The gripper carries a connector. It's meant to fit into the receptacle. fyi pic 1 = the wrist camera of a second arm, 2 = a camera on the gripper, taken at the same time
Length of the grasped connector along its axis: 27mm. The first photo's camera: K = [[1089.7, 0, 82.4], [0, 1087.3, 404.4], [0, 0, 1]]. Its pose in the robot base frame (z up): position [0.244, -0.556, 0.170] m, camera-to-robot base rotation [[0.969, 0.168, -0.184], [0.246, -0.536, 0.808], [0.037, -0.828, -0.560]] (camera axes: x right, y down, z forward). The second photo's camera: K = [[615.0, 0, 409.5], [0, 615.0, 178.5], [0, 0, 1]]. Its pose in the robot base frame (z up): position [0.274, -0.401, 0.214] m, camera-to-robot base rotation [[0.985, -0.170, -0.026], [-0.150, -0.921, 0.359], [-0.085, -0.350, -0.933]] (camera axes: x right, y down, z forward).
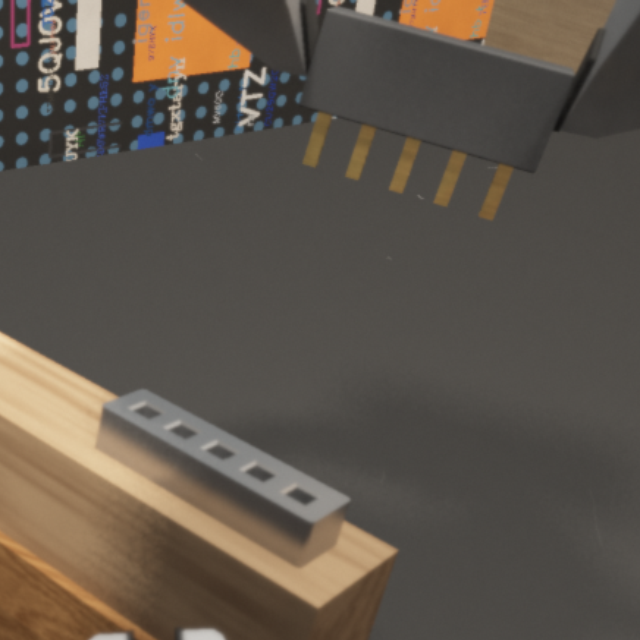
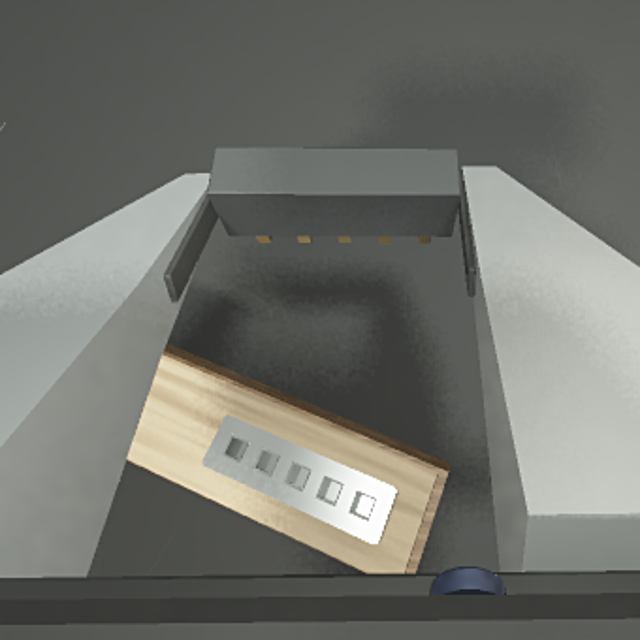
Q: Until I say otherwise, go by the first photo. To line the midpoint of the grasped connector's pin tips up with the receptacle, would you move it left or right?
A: left

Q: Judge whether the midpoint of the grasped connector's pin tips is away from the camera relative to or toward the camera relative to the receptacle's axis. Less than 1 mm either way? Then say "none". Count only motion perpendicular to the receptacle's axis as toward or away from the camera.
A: away

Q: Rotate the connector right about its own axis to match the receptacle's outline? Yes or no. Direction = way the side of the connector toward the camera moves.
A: no

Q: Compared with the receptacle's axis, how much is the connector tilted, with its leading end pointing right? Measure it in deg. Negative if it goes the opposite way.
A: -4
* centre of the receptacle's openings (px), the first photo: [220, 449]
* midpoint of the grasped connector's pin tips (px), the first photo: [396, 190]
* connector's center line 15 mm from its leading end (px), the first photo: [425, 107]
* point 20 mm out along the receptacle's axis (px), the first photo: [246, 340]
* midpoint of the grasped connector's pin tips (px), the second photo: [345, 237]
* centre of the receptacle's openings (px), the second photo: [297, 476]
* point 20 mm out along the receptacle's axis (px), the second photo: [278, 470]
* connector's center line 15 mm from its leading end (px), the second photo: [340, 202]
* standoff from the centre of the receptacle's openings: 38.3 mm
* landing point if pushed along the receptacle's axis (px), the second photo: [363, 296]
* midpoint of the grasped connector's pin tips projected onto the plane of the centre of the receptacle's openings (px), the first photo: [342, 380]
